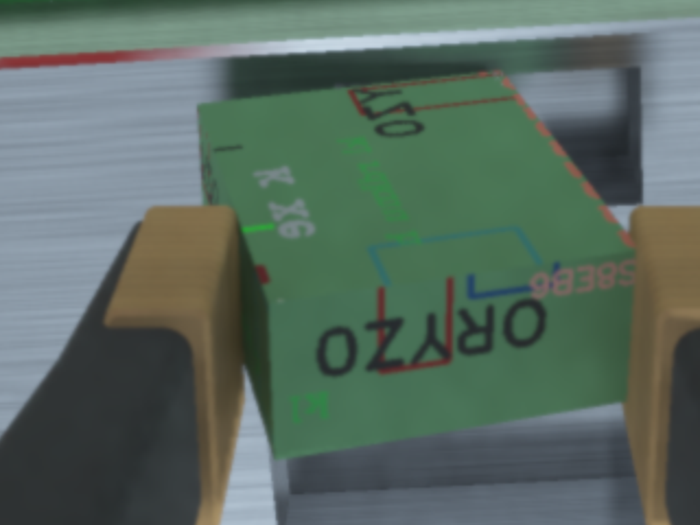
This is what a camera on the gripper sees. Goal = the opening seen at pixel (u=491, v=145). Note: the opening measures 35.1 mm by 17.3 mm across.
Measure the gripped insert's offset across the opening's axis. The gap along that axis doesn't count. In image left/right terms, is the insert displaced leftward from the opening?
Yes

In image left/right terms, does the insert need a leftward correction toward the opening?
No

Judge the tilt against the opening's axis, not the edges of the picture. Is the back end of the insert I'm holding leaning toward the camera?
No.

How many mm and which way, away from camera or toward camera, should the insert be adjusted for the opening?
1.0 mm away from the camera.

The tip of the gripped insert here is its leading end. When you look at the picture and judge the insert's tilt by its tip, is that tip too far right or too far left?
The tip is too far left.

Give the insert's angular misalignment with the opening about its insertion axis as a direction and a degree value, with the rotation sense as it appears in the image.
clockwise 3 deg

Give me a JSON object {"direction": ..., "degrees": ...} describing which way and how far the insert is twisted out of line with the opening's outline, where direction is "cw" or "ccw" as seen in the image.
{"direction": "cw", "degrees": 3}
